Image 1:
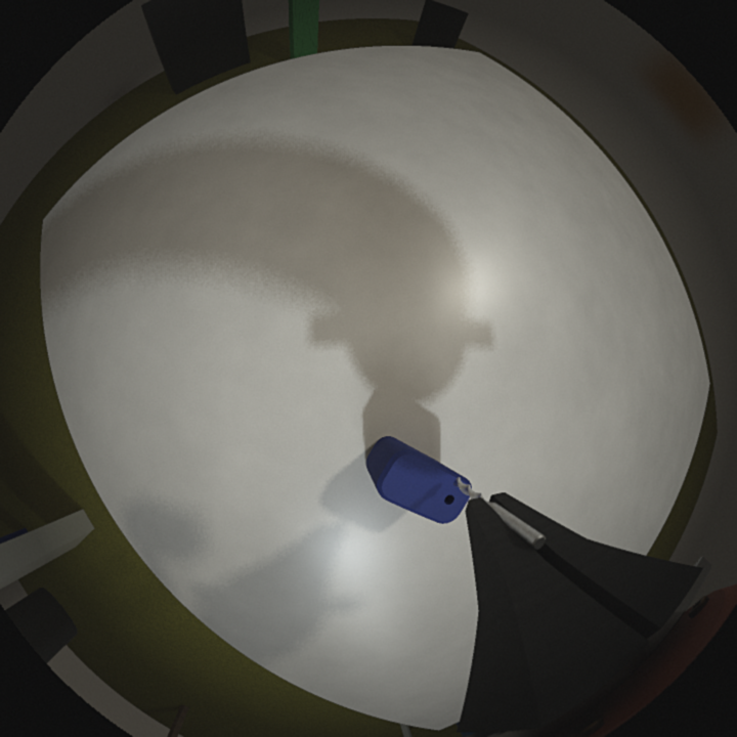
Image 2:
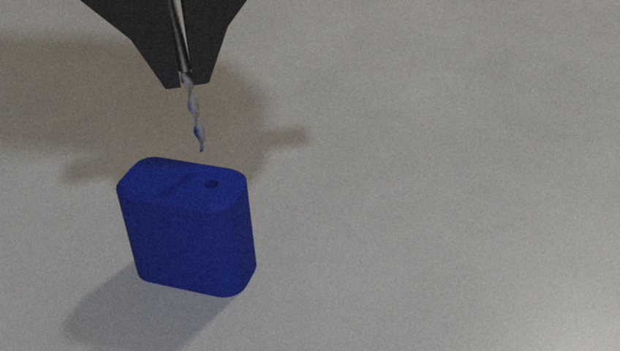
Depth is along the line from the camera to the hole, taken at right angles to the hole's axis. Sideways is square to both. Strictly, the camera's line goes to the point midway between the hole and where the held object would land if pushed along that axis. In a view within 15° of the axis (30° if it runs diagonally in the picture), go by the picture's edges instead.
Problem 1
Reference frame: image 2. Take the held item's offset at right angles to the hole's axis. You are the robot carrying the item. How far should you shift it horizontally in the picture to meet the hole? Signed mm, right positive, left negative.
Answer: +0.7 mm

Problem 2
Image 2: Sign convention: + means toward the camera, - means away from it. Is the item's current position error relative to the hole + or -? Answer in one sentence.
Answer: The error is -.

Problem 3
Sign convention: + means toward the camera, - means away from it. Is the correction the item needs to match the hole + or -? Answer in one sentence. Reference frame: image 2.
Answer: The correction is +.

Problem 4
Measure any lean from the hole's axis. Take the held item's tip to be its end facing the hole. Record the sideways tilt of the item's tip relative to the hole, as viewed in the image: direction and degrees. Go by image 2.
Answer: Right, 3°

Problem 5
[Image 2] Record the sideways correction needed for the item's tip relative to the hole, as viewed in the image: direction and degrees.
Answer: Left, 3°

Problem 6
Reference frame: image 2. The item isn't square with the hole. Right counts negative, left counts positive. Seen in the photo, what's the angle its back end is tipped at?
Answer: 3°
